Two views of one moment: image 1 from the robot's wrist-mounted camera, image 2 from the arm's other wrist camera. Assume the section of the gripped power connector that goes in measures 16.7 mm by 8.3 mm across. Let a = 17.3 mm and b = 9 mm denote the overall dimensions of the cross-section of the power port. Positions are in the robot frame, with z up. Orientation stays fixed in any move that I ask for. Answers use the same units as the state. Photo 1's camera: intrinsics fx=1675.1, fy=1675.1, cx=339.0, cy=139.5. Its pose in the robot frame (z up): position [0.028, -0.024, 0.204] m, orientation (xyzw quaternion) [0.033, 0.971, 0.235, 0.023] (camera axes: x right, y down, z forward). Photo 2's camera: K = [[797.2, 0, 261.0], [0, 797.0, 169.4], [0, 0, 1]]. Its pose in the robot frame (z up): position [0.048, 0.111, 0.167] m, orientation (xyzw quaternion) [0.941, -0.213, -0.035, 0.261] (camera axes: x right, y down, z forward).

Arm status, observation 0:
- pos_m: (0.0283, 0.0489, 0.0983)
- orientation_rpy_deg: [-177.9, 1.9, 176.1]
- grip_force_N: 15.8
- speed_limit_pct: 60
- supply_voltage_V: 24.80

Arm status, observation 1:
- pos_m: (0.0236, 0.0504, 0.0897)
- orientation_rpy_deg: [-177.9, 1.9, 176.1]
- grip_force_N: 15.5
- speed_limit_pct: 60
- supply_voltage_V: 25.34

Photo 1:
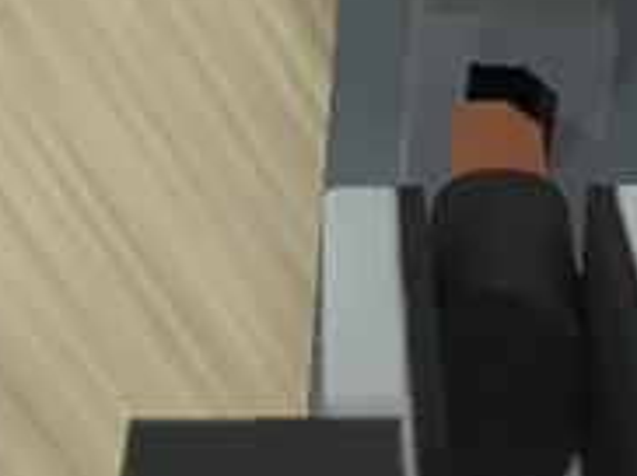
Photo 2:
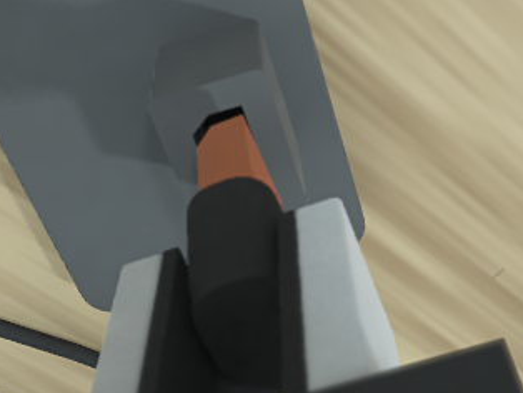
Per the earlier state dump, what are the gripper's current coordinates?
(0.0236, 0.0504, 0.0897)
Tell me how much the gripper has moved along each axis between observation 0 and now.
(-0.0047, 0.0015, -0.0086)
